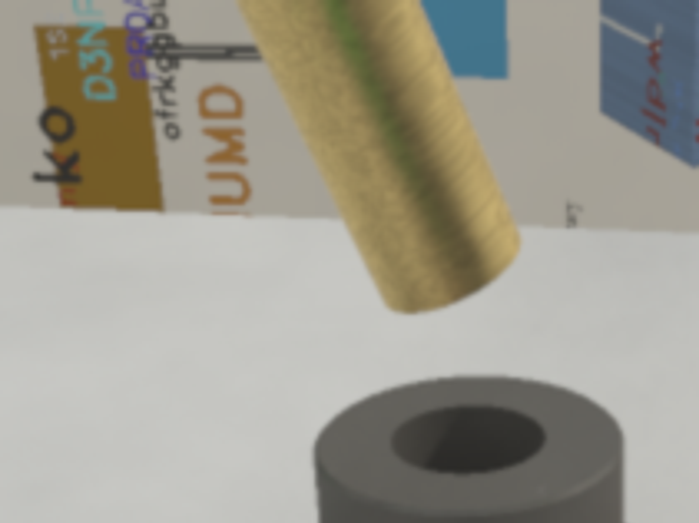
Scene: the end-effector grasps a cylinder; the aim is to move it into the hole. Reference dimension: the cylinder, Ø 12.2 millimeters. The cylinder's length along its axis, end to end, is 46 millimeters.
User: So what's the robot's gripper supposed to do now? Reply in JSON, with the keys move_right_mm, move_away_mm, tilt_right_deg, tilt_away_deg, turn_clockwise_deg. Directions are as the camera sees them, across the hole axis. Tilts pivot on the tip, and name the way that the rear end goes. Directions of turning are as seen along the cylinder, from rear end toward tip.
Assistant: {"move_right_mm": 0.9, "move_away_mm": -3.3, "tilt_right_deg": 21, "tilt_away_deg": 7, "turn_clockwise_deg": 0}
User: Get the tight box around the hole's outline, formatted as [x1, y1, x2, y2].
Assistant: [390, 405, 545, 474]
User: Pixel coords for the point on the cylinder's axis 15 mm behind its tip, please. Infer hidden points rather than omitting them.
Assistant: (374, 102)
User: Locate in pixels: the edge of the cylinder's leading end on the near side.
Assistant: (454, 303)
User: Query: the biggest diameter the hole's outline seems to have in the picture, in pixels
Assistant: 155
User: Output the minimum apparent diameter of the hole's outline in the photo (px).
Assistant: 69
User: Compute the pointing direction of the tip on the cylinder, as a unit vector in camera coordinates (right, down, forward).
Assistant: [0.40, 0.68, 0.61]
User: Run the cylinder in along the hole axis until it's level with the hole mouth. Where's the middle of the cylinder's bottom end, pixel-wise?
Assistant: (456, 421)
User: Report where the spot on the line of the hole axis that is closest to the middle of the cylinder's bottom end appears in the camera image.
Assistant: (462, 282)
